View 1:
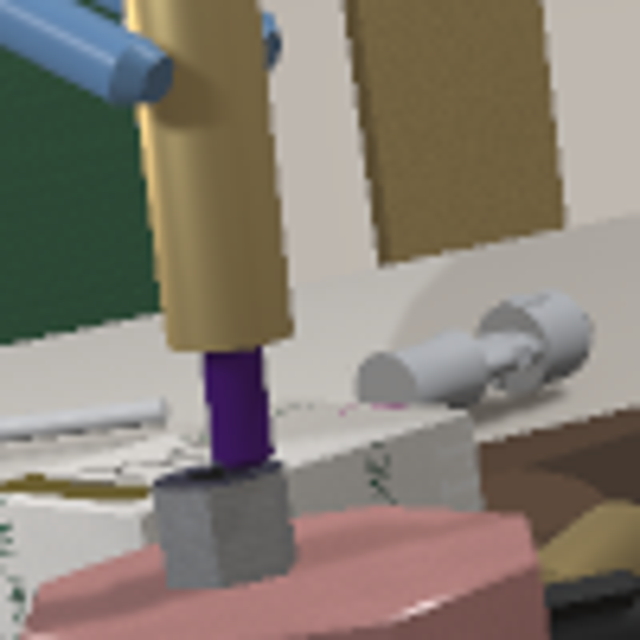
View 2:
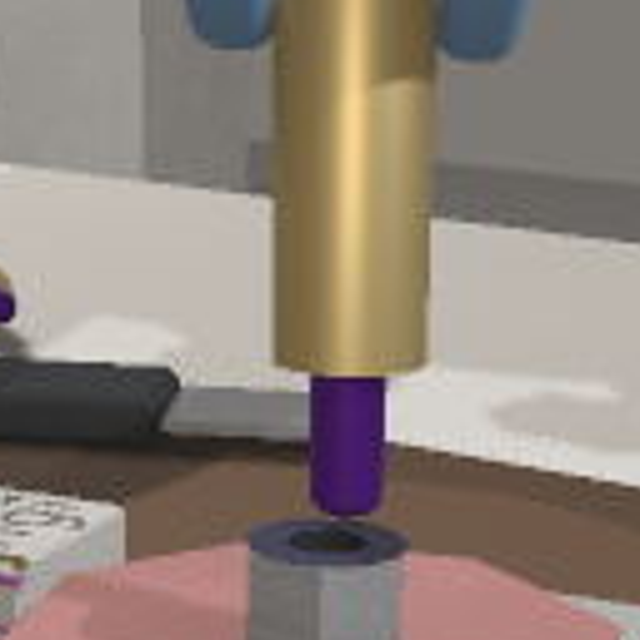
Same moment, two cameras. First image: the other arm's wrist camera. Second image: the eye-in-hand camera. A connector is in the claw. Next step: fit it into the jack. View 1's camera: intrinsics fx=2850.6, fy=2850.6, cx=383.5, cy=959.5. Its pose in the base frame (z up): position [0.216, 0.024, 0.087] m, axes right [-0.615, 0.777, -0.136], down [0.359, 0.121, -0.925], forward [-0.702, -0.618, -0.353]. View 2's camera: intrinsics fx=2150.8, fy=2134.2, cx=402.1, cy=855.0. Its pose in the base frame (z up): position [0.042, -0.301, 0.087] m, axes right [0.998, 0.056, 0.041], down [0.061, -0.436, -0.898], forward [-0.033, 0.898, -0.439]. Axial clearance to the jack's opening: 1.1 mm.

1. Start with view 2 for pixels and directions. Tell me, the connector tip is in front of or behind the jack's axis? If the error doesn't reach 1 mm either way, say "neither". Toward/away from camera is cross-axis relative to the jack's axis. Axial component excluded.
Behind
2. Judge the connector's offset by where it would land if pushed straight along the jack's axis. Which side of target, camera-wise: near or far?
Far.
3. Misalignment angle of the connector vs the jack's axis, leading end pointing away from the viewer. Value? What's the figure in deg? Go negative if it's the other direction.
-3
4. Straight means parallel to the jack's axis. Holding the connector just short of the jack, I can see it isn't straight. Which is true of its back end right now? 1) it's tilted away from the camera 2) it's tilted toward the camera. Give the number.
1
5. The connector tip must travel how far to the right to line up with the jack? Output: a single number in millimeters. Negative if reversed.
-1
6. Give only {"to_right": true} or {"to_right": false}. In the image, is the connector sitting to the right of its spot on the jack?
{"to_right": true}
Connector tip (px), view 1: (244, 464)
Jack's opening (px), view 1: (217, 474)
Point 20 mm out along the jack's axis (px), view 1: (181, 248)
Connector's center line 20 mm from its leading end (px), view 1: (218, 234)
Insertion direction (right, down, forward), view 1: [0.14, 0.93, 0.35]
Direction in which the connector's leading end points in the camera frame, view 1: [0.09, 0.92, 0.37]
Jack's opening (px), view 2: (326, 542)
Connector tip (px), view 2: (346, 510)
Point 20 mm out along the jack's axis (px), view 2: (334, 263)
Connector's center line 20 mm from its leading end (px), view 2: (351, 234)
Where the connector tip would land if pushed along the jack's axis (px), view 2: (345, 525)
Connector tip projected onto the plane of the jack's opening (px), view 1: (246, 477)
